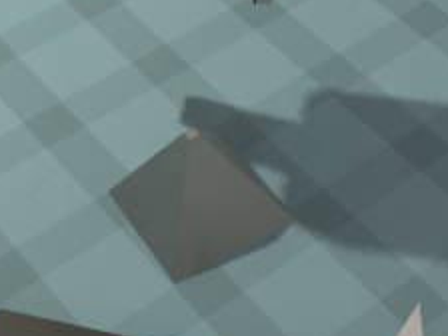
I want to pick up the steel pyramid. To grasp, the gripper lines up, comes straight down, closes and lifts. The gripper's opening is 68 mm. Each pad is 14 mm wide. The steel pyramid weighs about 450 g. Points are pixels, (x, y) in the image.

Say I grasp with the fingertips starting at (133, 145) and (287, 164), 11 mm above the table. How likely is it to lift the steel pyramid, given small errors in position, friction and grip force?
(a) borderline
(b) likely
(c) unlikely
c
